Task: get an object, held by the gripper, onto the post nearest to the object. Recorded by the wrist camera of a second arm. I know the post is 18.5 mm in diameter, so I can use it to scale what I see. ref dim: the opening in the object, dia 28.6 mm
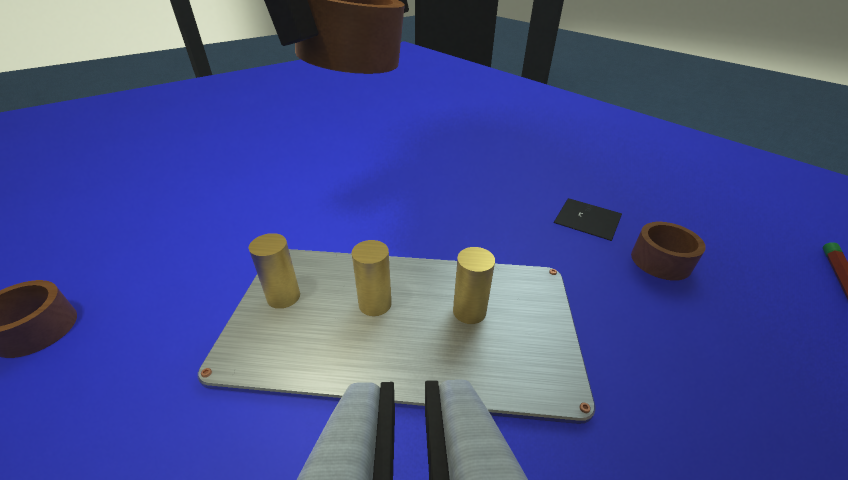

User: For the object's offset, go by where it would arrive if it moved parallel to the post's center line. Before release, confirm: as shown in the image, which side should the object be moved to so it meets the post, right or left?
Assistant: Right

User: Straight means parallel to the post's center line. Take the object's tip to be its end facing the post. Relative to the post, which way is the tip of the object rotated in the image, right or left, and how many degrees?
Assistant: Left, 7.9 degrees
